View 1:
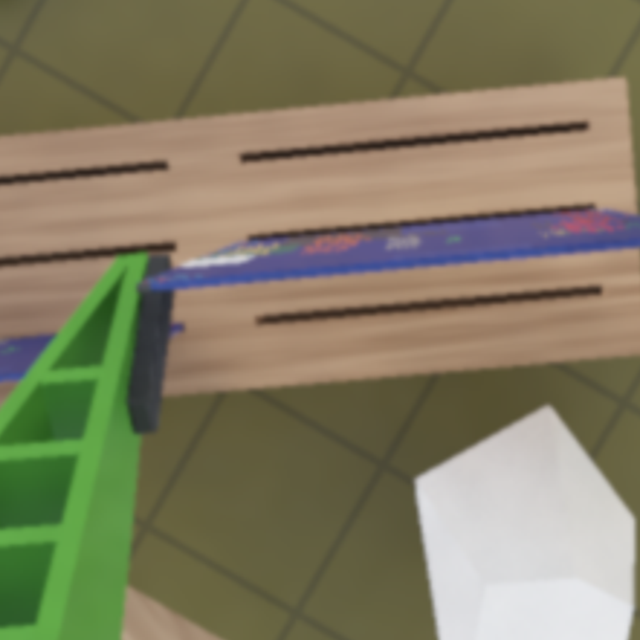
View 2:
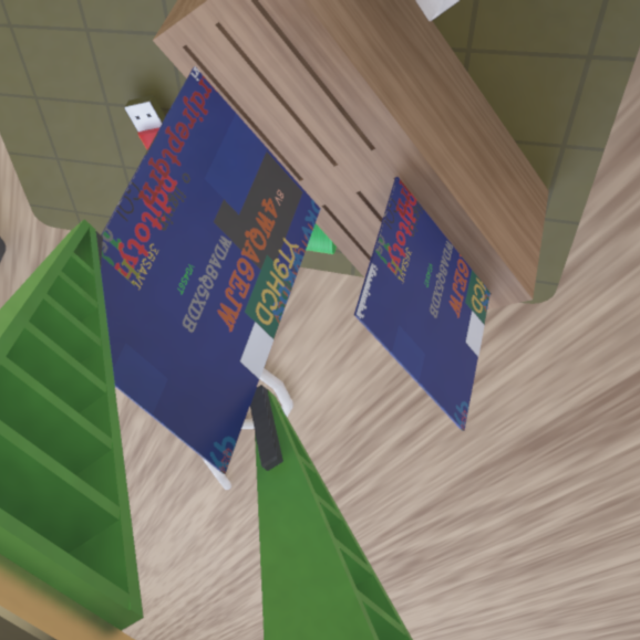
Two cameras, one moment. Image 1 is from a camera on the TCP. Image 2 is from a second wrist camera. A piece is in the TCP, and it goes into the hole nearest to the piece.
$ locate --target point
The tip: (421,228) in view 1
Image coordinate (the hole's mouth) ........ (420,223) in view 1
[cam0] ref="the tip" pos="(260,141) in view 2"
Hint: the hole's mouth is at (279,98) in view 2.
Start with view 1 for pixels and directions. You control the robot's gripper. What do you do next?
It's lined up and straight, so guide it straight in.
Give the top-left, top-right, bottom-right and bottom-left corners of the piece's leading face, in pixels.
(246,241), (597,209), (598,215), (247,247)
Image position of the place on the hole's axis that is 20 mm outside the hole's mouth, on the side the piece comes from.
(421,228)
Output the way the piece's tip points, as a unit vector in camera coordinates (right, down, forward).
[0.05, -0.06, 1.00]
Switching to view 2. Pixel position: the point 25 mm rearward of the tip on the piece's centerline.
(231,206)
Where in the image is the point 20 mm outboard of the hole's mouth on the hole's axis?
(258,145)
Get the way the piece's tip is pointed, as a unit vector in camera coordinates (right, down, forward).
[0.37, -0.78, 0.51]
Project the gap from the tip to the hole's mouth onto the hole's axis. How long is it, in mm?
18.5 mm
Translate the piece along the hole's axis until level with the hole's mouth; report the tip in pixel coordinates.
(279,98)
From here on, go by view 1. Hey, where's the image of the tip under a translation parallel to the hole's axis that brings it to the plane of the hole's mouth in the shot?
(421,224)
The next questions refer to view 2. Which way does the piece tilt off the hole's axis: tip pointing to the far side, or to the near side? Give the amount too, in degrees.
0 deg
